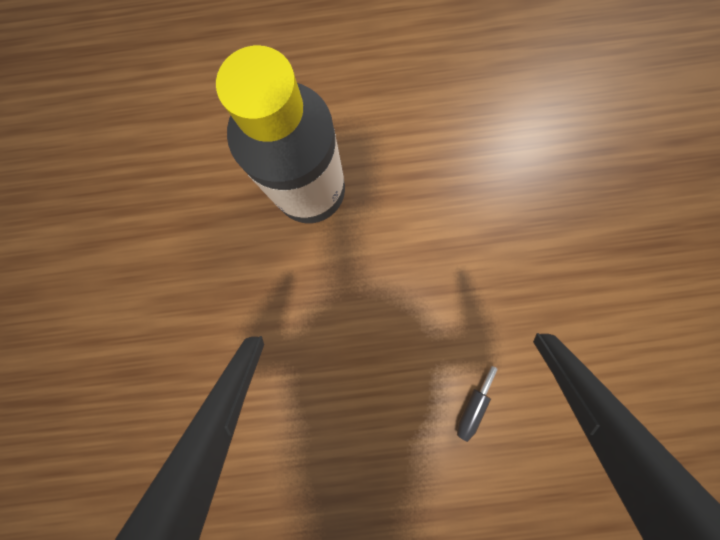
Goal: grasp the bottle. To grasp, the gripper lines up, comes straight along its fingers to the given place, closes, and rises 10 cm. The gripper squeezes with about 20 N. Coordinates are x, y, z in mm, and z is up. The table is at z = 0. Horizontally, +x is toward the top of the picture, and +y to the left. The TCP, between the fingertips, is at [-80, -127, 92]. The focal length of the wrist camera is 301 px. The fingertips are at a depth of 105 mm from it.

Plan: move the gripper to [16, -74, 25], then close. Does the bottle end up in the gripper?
Yes.
